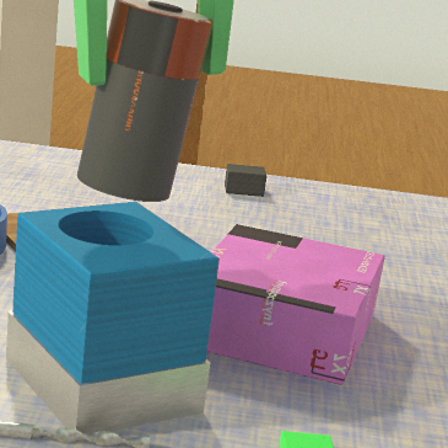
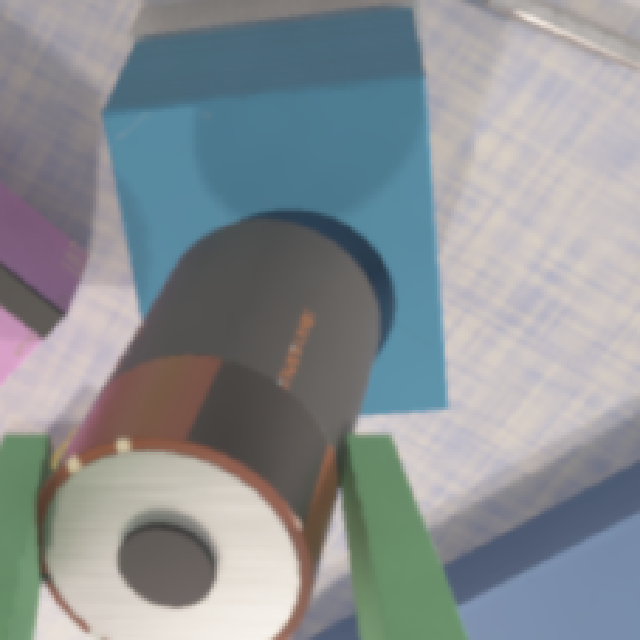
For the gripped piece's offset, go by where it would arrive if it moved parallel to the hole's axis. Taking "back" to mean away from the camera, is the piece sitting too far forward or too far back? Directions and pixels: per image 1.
too far forward
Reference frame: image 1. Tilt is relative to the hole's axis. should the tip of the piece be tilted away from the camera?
yes
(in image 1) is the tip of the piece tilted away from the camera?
no
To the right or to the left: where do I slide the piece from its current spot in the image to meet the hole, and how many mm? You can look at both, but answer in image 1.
To the left, 5 mm
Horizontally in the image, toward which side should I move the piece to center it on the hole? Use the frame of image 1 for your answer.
The left.
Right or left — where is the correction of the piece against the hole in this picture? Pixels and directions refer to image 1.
Left
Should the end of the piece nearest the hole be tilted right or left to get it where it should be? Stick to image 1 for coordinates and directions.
right
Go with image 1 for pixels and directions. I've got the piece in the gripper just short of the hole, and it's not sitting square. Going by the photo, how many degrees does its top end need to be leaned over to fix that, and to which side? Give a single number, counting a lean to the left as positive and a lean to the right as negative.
8°
